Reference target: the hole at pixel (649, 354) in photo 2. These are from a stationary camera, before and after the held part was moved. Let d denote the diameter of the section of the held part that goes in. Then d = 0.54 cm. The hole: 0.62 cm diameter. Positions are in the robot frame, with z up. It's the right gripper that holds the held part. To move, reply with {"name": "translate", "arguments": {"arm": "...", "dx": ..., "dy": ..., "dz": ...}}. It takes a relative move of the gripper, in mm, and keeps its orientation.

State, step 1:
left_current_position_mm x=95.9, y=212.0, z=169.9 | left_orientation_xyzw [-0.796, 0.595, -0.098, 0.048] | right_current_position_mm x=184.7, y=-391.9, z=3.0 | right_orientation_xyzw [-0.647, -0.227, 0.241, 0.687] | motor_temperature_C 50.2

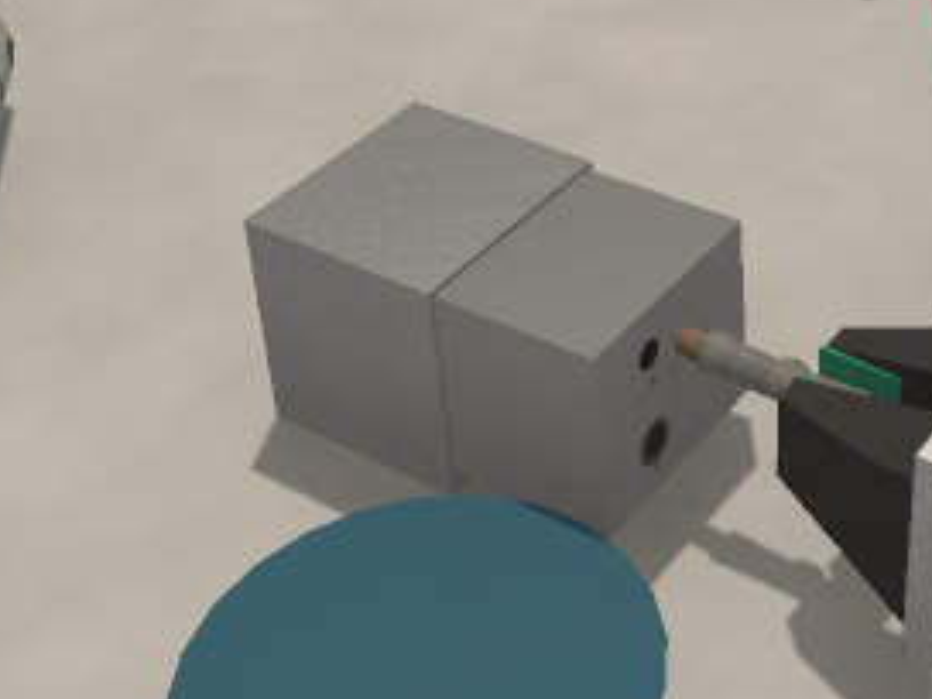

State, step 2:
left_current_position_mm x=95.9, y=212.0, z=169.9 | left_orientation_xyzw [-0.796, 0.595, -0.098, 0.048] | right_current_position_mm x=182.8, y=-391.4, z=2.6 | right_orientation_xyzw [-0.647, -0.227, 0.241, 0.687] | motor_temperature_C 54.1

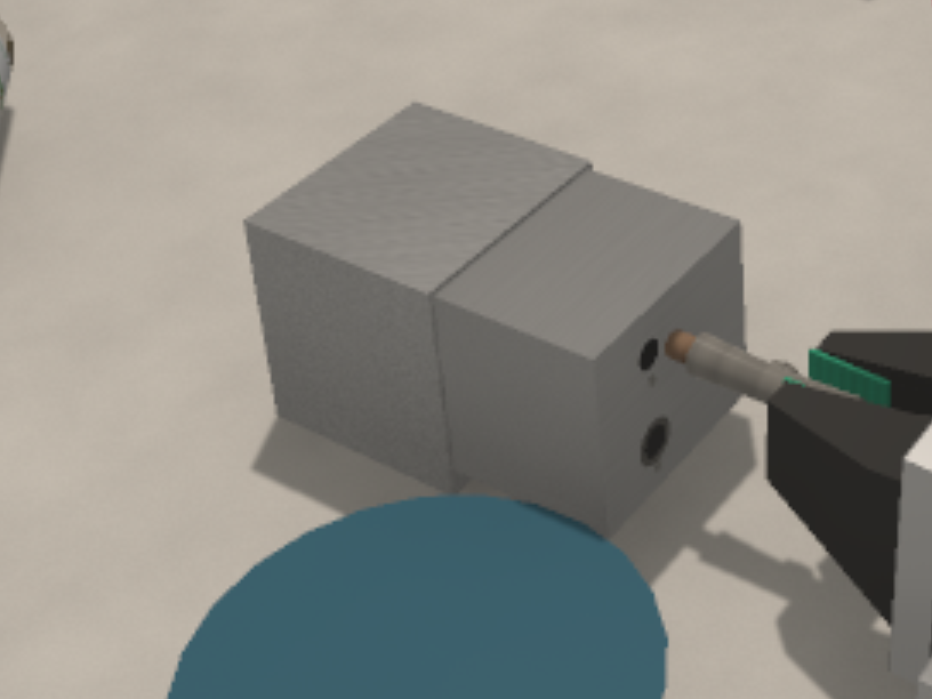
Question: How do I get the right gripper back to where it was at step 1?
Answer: {"name": "translate", "arguments": {"arm": "right", "dx": 1.9, "dy": -0.5, "dz": 0.4}}
